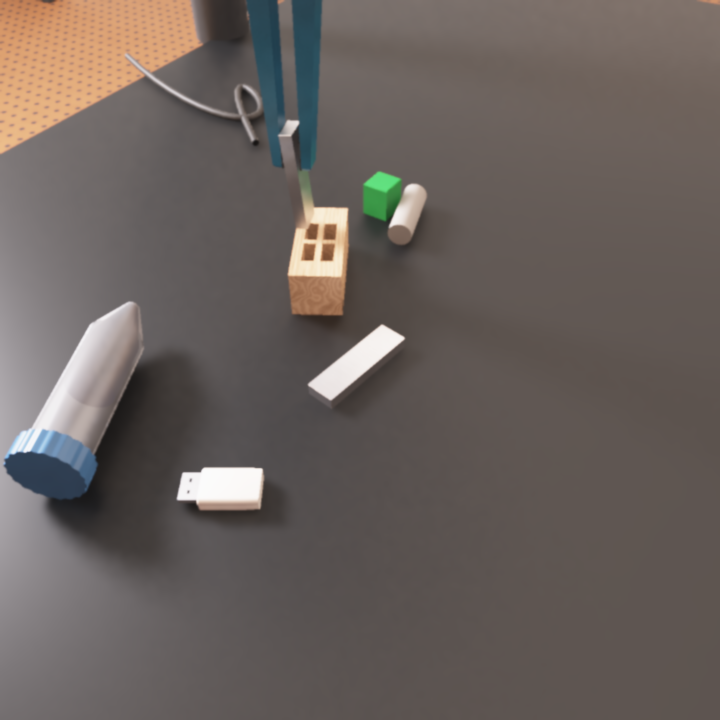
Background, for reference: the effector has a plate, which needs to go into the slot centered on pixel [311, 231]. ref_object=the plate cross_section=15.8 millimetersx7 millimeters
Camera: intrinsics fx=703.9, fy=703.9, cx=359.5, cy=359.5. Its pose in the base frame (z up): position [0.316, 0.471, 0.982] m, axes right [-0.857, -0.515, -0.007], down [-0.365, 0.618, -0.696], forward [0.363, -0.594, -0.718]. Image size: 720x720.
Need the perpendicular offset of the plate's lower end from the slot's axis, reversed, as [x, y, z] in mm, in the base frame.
[-5.1, 1.6, 0.0]

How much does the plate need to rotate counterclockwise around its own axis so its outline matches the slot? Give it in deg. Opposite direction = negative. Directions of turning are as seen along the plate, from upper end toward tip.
10

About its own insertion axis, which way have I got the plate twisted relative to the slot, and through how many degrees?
Clockwise, through 10 degrees.

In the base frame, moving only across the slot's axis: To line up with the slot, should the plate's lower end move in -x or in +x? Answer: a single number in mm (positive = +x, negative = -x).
-5.1

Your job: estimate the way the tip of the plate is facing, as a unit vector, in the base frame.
[-0.07, -0.04, -1.00]

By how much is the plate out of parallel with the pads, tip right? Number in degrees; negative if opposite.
6

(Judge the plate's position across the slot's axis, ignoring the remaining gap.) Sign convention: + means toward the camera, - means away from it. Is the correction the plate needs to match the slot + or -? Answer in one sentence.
The correction is +.

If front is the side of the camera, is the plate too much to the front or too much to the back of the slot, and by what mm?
Too much to the back, 4.3 mm.

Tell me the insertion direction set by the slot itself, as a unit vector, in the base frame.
[0.00, 0.00, -1.00]

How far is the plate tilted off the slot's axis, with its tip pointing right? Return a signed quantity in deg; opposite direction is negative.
5

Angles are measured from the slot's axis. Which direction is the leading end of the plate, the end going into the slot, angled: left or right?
right
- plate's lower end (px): [305, 221]
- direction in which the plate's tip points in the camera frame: [0.09, 0.70, 0.71]
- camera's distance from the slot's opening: 41.6 cm
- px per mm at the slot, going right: 1.7
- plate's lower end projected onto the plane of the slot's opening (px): [306, 227]
